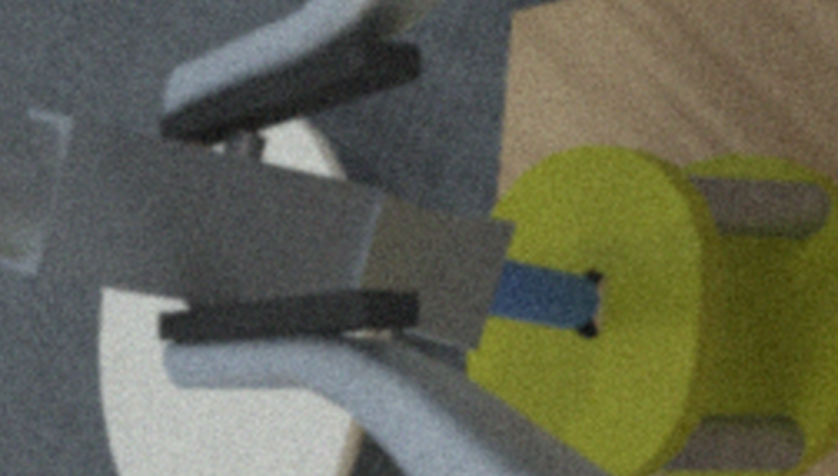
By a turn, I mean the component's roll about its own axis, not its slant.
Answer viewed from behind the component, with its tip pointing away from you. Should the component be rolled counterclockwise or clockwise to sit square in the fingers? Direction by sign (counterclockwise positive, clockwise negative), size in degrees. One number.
15
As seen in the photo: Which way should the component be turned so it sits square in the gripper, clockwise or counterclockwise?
Counterclockwise
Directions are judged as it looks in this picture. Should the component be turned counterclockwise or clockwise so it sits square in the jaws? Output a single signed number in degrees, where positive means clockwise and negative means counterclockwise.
-15
